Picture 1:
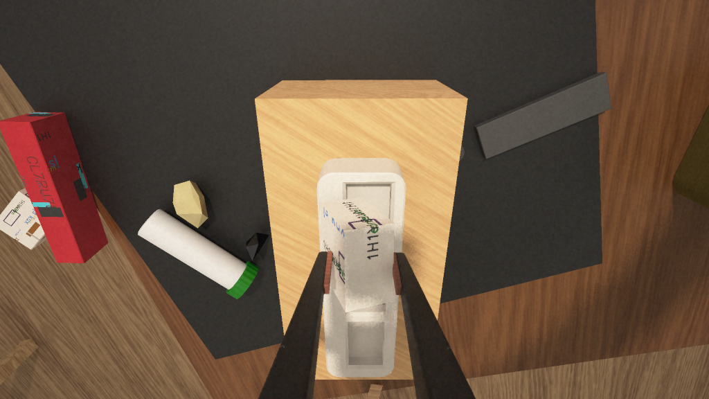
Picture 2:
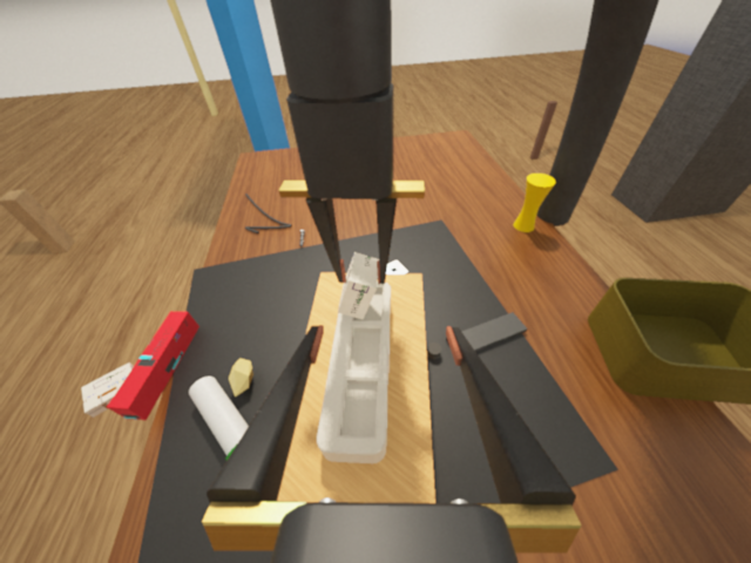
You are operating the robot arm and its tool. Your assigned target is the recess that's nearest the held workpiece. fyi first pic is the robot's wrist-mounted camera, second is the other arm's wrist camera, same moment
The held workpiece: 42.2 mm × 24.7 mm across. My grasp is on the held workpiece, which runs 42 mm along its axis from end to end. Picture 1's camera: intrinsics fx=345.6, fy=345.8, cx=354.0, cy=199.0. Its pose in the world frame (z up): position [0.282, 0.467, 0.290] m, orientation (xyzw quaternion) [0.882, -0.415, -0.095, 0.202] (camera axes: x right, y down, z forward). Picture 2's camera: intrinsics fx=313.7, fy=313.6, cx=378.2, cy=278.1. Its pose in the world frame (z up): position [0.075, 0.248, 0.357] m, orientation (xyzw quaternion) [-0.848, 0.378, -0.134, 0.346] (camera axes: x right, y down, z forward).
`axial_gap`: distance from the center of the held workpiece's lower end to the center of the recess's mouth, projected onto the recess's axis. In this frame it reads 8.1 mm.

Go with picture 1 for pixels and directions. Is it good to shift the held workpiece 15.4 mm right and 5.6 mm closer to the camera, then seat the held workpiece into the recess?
Not yet. Swing the held workpiece's tail end 20 deg left and 7 deg farther from the camera, pivoting on its leading end. Then make that move, and push it straight in.
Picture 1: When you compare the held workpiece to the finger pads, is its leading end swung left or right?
Left
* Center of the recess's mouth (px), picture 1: (368, 219)
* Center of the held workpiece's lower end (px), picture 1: (342, 234)
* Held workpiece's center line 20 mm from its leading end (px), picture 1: (353, 249)
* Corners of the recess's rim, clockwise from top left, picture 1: (345, 185), (392, 185), (388, 250), (346, 250)
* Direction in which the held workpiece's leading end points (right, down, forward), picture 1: [-0.35, -0.29, 0.89]
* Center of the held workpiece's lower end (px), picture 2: (352, 300)
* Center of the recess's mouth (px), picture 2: (369, 301)
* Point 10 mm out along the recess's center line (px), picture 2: (368, 295)
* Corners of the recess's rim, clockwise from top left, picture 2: (358, 285), (383, 285), (381, 319), (354, 318)
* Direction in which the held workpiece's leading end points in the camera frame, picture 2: [-0.32, 0.72, 0.61]
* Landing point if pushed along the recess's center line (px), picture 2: (353, 305)
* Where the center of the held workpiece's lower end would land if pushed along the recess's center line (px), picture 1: (342, 227)
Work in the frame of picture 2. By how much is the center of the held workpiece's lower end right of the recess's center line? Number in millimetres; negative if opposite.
-16.2
